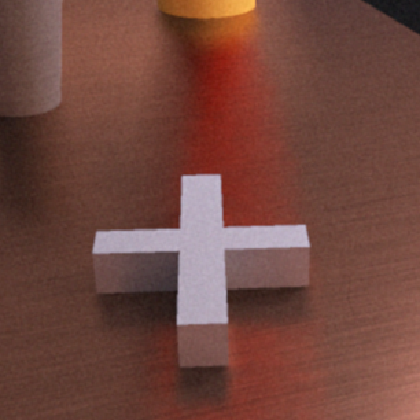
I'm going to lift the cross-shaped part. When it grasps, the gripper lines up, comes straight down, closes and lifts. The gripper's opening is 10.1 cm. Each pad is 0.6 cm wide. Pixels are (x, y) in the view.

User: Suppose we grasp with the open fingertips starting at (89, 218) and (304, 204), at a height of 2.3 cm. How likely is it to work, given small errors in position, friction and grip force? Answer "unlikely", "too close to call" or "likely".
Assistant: unlikely
